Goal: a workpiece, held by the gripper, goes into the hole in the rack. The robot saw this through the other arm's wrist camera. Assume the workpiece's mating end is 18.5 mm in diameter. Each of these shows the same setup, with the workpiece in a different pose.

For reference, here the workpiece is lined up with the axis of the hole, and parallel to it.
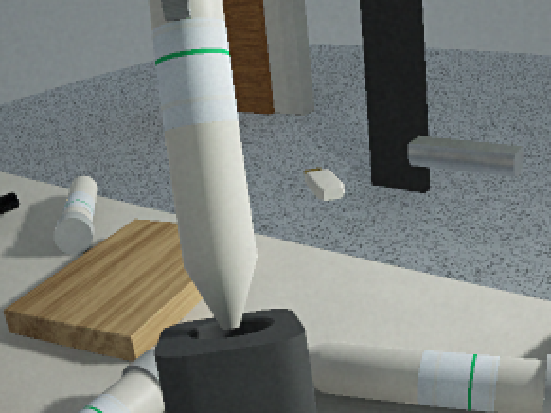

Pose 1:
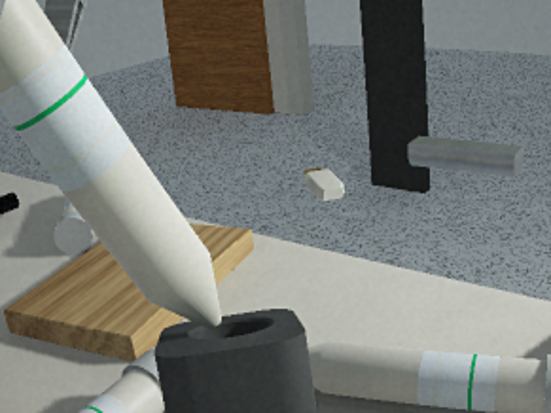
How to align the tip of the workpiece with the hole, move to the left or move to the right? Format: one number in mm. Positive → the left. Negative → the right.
-4.0
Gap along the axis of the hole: 2.4 mm

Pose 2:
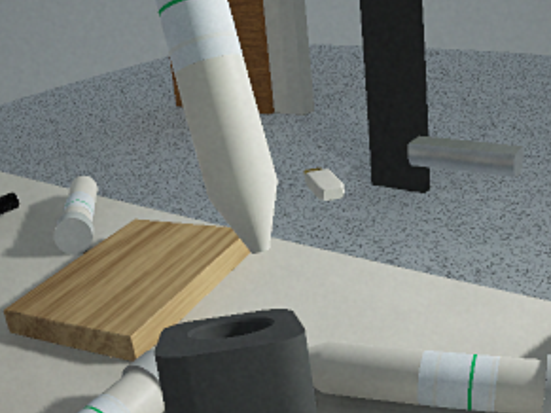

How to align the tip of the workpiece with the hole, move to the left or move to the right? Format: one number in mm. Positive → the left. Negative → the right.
10.5
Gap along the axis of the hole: 17.1 mm

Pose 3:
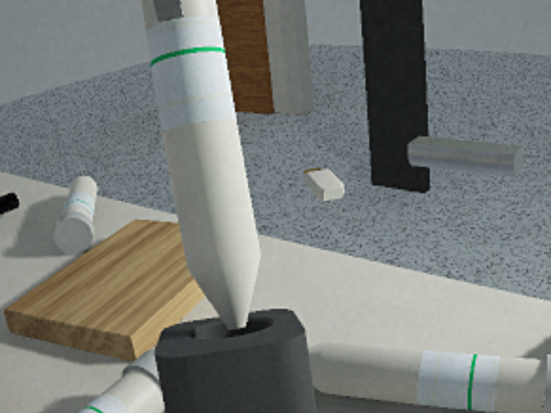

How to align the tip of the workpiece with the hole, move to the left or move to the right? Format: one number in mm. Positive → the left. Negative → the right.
1.5
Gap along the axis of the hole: 0.2 mm

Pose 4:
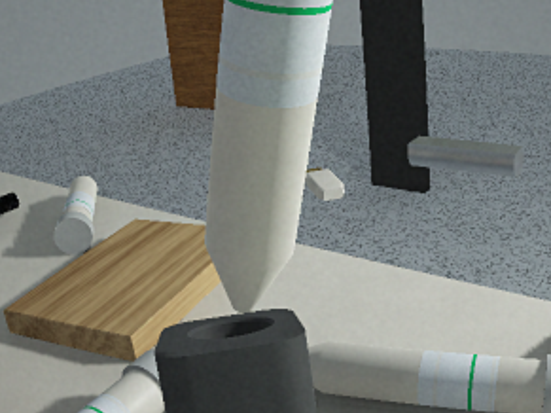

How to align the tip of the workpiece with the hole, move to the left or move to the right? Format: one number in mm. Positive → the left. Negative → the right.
3.6
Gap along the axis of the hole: 8.9 mm

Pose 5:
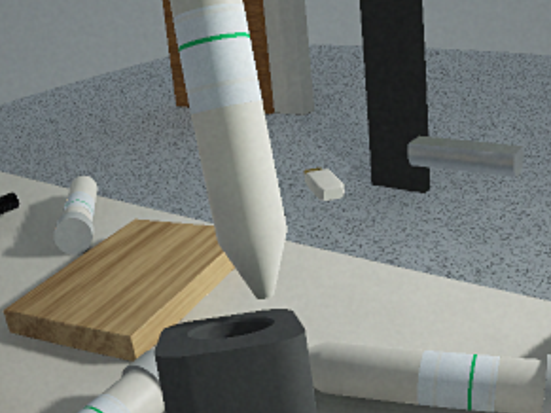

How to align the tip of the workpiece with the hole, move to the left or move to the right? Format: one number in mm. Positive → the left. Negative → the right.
10.0
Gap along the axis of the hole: 4.8 mm

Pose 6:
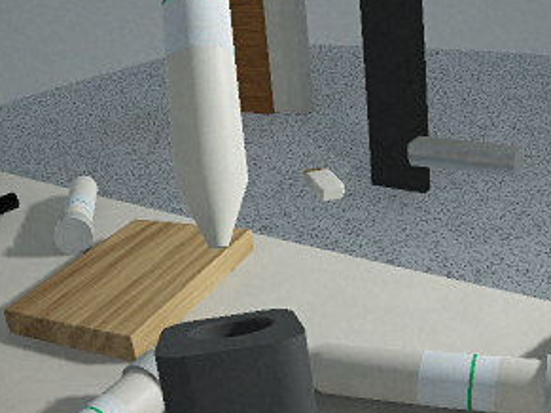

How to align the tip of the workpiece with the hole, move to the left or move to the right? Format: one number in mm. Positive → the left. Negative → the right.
0.2
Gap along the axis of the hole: 20.3 mm

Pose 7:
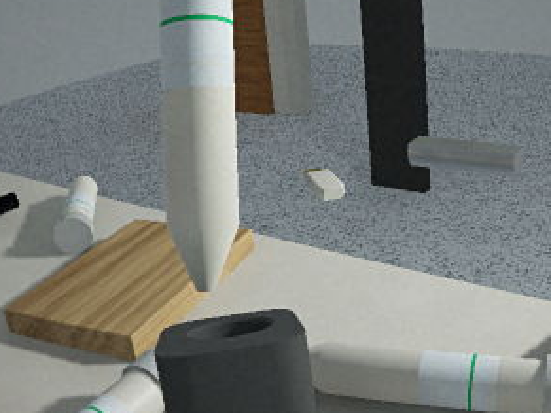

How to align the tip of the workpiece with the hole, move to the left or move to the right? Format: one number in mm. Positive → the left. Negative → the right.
-4.7
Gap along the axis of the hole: 9.7 mm
